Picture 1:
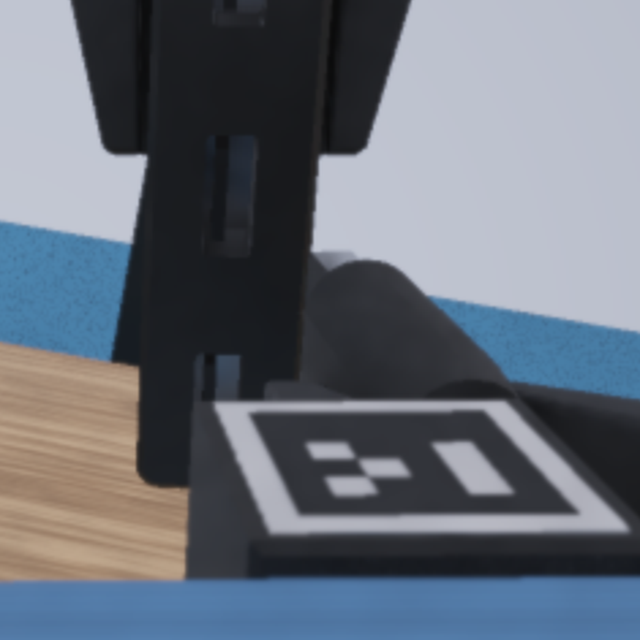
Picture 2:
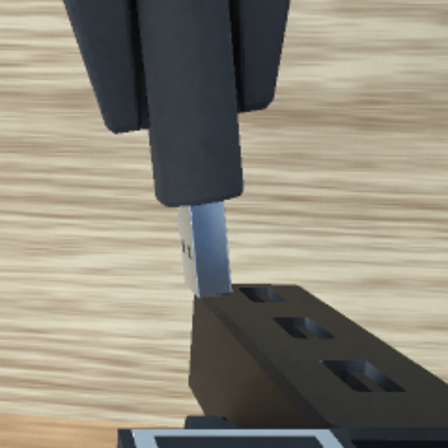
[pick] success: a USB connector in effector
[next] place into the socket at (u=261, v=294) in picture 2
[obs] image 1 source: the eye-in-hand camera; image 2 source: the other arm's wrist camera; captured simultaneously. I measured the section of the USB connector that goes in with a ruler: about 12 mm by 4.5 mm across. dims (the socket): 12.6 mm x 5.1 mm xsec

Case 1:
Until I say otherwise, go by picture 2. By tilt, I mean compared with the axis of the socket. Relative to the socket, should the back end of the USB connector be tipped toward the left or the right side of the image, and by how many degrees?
Toward the right side, 9 degrees

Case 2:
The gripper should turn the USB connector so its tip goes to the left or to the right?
So the tip goes to the left.

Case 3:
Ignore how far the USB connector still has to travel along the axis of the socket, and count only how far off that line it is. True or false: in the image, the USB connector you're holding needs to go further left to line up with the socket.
False

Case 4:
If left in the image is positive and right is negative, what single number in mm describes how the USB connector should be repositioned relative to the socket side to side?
-7 mm

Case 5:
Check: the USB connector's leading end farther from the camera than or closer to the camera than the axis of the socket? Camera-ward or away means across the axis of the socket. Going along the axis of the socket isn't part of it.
closer

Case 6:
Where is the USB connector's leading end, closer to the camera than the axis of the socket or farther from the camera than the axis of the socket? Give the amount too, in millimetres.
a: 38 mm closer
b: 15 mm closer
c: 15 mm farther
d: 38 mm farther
b
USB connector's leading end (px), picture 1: (326, 308)
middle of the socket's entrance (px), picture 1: (216, 409)
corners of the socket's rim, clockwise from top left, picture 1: (195, 353), (244, 355), (237, 464), (190, 461)
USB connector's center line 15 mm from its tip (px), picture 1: (364, 357)
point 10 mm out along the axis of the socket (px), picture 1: (216, 445)
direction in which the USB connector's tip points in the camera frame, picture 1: [0.01, -0.35, 0.94]
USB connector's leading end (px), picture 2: (207, 288)
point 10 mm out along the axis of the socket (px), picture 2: (266, 225)
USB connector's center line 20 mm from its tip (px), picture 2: (192, 134)
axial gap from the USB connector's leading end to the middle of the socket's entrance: 3 mm
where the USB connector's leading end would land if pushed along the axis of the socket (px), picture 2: (206, 310)
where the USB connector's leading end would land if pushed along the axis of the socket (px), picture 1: (324, 299)

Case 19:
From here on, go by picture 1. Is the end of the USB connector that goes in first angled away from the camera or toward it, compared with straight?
toward

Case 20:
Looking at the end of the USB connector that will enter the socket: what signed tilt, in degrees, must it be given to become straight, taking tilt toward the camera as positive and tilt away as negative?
-2°

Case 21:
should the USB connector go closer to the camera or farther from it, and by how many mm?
farther from the camera, 11 mm

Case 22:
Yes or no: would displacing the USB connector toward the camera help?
No
